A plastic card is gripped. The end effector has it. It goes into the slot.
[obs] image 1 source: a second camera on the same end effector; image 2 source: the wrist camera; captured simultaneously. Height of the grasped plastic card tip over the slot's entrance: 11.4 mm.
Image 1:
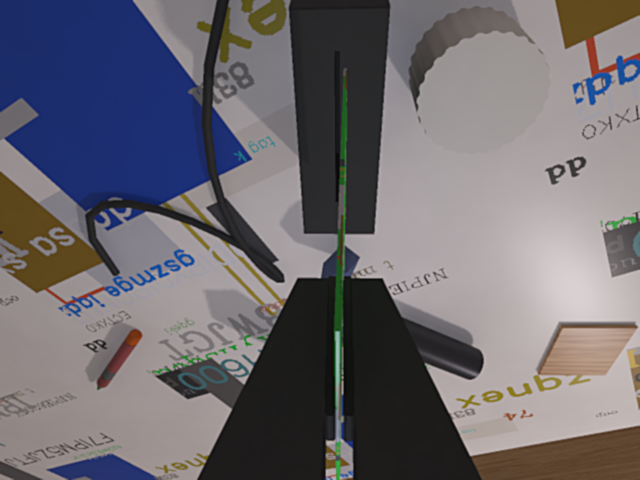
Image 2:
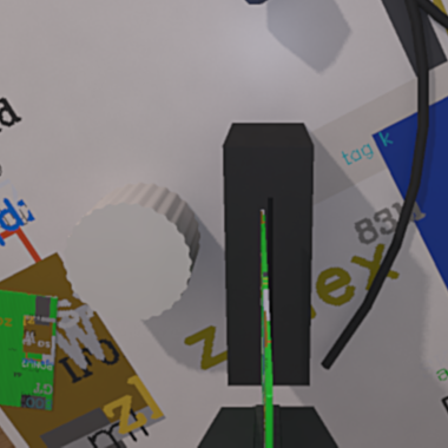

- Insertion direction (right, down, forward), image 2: [-0.01, -0.22, 0.97]
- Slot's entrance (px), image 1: (337, 135)
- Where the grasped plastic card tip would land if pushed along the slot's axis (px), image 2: (263, 279)
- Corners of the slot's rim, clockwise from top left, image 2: (267, 199), (272, 199), (272, 353), (267, 353)
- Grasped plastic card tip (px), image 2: (262, 296)
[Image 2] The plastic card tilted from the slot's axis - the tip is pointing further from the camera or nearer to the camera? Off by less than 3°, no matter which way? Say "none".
none
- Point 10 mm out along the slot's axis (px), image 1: (337, 151)
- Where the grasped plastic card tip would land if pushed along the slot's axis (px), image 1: (344, 135)
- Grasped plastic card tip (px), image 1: (344, 153)
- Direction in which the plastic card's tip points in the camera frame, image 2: [-0.03, -0.21, 0.98]
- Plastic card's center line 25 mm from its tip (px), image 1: (343, 204)
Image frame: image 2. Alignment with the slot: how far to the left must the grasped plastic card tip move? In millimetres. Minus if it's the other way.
-2.3
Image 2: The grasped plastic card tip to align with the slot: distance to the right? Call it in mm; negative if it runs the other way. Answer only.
+2.3
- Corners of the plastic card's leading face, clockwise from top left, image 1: (343, 73), (347, 73), (345, 217), (342, 217)
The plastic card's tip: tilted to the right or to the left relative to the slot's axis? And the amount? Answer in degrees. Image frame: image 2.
1° left
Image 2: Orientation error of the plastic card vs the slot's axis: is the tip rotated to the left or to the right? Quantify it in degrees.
1° left
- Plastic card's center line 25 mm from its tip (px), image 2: (264, 339)
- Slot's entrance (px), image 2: (270, 279)
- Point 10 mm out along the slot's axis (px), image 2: (270, 293)
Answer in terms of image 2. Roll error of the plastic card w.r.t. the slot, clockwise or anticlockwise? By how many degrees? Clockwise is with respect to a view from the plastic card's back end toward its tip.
0°
